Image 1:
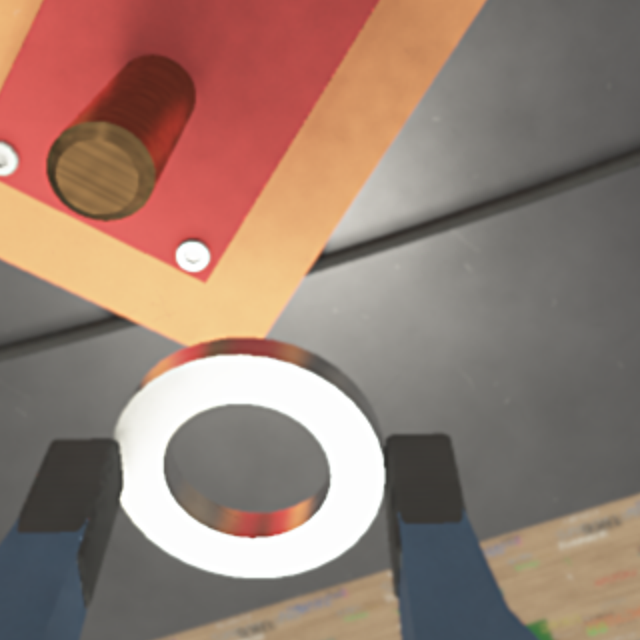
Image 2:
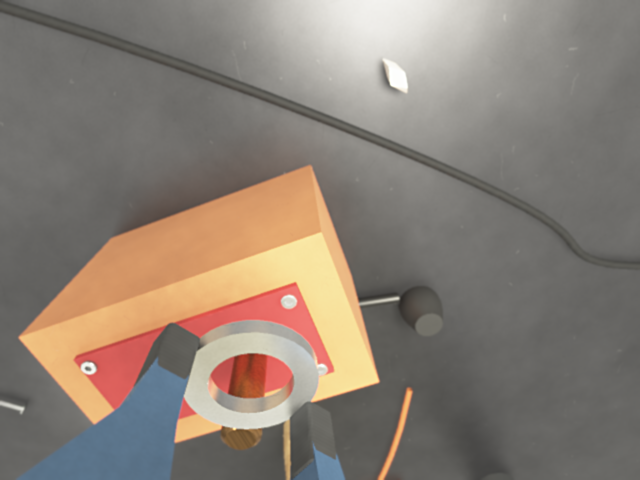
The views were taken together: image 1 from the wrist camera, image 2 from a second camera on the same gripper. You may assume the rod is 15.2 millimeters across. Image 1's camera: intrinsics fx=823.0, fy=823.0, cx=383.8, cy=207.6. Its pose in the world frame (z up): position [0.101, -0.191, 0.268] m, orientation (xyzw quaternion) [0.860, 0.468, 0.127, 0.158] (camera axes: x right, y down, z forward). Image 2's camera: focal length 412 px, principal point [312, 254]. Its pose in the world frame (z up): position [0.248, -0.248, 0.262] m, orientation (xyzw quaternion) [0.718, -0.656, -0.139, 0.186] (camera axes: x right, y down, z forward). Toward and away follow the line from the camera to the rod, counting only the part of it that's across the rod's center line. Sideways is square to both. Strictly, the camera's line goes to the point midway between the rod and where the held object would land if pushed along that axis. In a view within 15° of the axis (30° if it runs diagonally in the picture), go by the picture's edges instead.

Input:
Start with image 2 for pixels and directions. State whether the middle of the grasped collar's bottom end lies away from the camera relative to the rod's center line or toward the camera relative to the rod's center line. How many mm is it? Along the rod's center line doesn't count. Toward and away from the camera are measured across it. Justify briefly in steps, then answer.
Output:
Image 2: leading end at [252, 370], rod at [240, 439]
Image 1: leading end at [253, 448], rod at [97, 177]
Let g be the gap along the axis, d the offset away from image 2's camera, and s the offset to the right in image 2
s ≈ 0.9 mm
In image 2 it looks -18.5 mm out along the axis: 0.78 g + 0.63 d = -18.5
In image 1 it looks 39.7 mm across the axis (right is positive): -0.92 d - 0.4 s = 39.7
Solving: g = 11.5 mm, d = -43.5 mm
Answer: 43.5 mm toward

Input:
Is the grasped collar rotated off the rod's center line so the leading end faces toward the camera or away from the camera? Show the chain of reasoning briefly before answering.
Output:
If it were straight, the grasped collar would be seen about 43° from end-on
It's seen about 46° from end-on
Its tail end leans 46 - 43 = 3° away from the camera, so its leading end points toward the camera
Answer: Toward

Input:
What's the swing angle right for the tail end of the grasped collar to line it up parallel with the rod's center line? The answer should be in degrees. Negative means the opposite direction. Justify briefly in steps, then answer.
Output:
Leading end at [252, 370]
10 mm back along its center line: [251, 398]
If it were straight, that would be at [248, 396]
The difference has a component of 2.8 px right
At about 3.71 px/mm, that's 2.8 / 3.71 = 0.8 mm
Its tail end leans asin(0.8 / 10) = 5° that way, so its leading end points left
Answer: -5

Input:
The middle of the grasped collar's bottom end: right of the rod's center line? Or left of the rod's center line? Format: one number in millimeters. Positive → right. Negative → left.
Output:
0.9
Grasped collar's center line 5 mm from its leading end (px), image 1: [247, 471]
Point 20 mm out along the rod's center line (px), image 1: [55, 238]
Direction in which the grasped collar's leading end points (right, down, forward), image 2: [-0.11, -0.51, 0.85]
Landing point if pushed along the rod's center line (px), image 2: [255, 345]
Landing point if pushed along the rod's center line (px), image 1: [258, 401]

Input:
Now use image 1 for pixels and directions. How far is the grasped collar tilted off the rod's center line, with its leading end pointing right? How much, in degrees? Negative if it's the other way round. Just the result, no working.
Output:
5
